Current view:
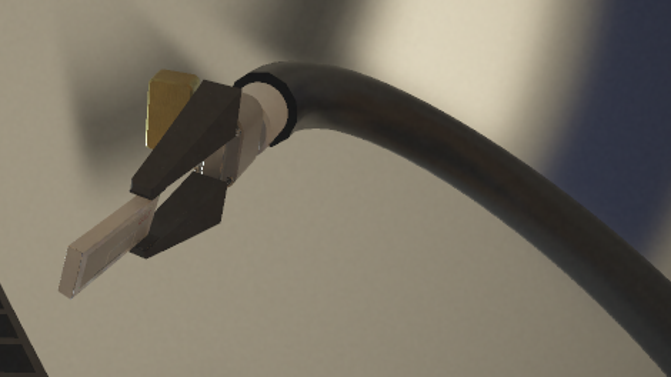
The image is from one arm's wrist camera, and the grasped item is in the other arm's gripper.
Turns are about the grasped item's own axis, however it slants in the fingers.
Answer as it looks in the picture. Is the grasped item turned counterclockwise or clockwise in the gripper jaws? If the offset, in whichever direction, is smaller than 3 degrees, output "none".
Clockwise
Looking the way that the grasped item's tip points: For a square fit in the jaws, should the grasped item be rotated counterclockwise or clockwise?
Clockwise
